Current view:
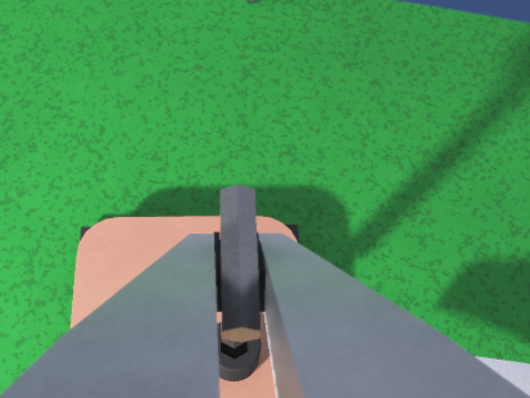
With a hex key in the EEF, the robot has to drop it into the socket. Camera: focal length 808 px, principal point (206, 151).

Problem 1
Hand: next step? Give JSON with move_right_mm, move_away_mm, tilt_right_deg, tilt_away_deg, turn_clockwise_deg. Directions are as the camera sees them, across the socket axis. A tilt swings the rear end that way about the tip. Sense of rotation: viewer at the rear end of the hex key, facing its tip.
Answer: {"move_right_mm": 0.2, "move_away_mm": -0.1, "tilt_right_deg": 1, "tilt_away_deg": 0, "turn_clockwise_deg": 0}
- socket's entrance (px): (234, 343)
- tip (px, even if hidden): (233, 334)
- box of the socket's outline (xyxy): [220, 329, 248, 358]
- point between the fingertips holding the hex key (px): (235, 249)
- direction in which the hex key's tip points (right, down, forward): [0.02, 0.53, 0.85]
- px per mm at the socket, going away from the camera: 3.7
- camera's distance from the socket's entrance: 21.6 cm
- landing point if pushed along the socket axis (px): (233, 343)
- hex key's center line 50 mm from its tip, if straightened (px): (238, 252)
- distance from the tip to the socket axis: 0.2 mm
